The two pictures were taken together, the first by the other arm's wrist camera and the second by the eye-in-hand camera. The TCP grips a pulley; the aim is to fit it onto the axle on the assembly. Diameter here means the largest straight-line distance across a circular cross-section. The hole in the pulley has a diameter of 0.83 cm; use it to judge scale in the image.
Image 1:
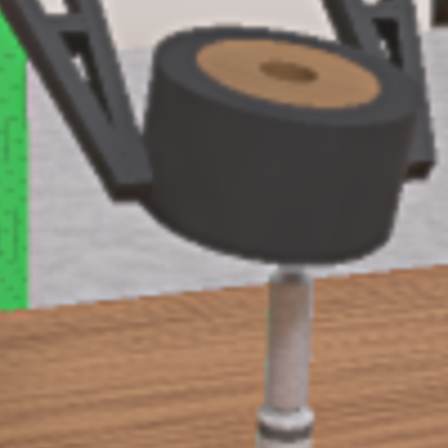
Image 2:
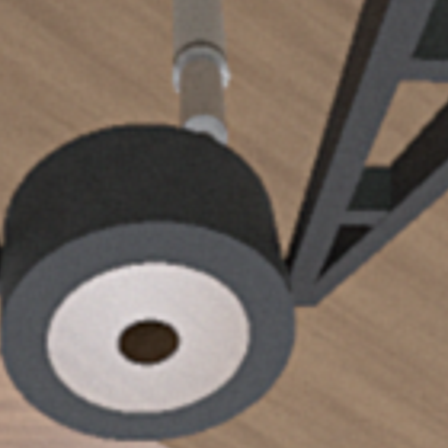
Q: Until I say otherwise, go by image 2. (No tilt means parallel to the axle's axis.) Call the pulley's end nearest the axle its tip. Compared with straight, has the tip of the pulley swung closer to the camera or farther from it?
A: closer
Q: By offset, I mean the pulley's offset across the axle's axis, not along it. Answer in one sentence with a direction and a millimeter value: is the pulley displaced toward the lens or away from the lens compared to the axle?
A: It is displaced 8.0 mm away from the lens.
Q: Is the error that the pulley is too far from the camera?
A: Yes
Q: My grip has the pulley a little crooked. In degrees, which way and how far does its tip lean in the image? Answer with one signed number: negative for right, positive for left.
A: 4°
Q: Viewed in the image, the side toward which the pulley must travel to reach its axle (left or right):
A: Right
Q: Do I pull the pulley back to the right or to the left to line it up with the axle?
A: right
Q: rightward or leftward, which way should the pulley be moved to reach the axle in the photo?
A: rightward
